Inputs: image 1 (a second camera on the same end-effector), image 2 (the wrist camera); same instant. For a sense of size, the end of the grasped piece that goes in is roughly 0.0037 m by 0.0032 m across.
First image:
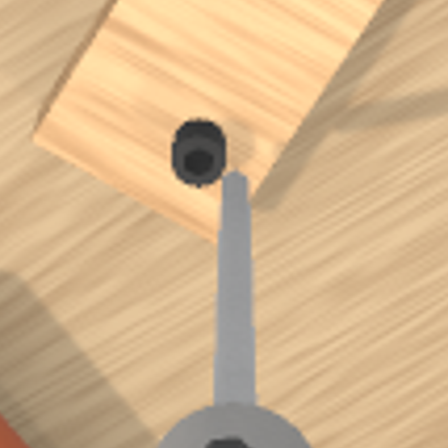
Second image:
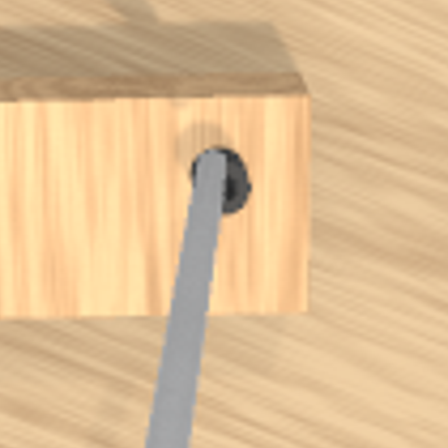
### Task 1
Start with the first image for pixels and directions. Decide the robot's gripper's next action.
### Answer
Tilt the grasped piece's rear end 10° to the far side, pivoting on its leading end. Shift the grasped piece 4.7 mm left and 1.1 mm to the near side. Then guide it straight in.

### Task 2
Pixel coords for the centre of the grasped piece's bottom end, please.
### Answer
x=235, y=183

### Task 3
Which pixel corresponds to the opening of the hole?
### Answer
x=198, y=162

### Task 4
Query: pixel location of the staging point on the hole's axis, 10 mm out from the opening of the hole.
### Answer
x=196, y=200

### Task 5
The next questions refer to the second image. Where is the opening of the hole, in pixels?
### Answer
x=222, y=188

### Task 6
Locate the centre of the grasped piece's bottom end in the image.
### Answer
x=212, y=161

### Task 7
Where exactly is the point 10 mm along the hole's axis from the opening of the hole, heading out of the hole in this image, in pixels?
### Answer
x=229, y=219

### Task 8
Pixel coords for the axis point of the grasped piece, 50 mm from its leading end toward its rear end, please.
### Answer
x=174, y=402

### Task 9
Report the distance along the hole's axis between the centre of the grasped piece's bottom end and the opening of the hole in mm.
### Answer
3.2 mm

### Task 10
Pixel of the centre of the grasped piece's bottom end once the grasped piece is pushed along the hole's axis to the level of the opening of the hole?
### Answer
x=210, y=152

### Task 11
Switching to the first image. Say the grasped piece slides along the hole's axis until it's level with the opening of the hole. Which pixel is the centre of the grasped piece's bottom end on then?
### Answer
x=235, y=171

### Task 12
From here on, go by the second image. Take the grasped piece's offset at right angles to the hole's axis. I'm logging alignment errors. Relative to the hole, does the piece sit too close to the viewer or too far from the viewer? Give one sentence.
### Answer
It sits too close to the viewer.

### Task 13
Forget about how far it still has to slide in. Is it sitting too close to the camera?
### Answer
Yes

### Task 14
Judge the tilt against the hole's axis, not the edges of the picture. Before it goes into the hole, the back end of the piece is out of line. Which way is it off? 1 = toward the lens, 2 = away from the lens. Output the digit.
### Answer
2

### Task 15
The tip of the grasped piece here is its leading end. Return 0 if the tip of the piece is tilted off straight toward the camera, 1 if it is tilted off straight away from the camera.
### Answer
0
